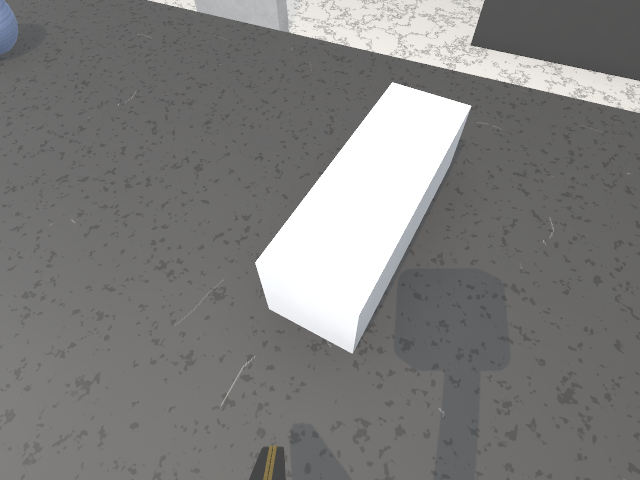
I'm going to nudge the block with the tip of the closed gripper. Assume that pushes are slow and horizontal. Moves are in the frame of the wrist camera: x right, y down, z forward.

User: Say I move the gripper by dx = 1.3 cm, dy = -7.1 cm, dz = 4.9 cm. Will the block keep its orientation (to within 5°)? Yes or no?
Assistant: No
